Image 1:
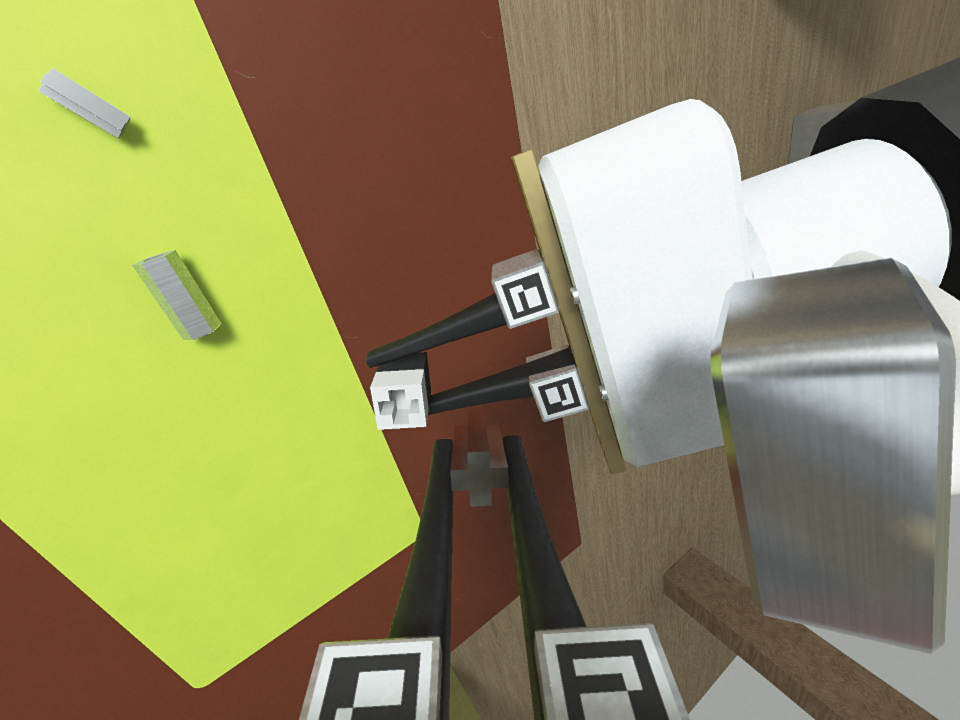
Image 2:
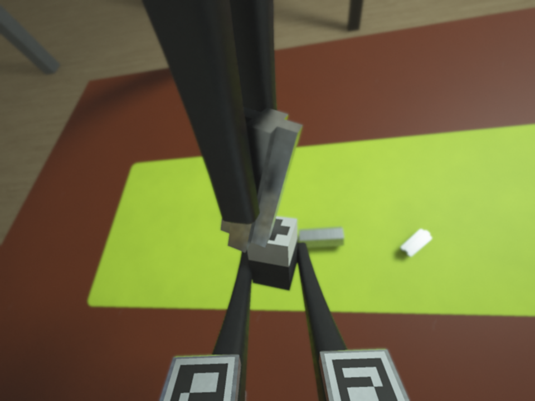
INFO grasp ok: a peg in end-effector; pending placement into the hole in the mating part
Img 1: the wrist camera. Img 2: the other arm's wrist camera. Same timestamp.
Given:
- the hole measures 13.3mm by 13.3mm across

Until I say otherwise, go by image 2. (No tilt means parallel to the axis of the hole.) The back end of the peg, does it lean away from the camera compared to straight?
No

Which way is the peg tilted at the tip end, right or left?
Left

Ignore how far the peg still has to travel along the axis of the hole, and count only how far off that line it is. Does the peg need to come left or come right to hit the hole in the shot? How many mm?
Right, 8 mm

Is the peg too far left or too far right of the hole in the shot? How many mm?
Left, 8 mm

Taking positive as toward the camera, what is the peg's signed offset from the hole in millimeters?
+24 mm

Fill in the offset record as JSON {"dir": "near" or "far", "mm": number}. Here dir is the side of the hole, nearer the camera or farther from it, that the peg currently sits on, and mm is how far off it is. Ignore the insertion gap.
{"dir": "near", "mm": 24}
